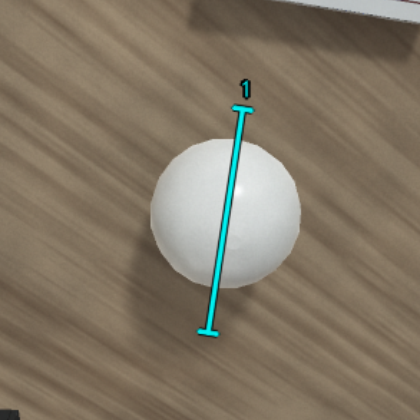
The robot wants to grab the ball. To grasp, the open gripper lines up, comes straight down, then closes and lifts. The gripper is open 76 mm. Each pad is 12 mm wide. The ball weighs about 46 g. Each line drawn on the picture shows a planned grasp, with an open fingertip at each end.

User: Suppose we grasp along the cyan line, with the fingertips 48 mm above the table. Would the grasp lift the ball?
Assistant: No.
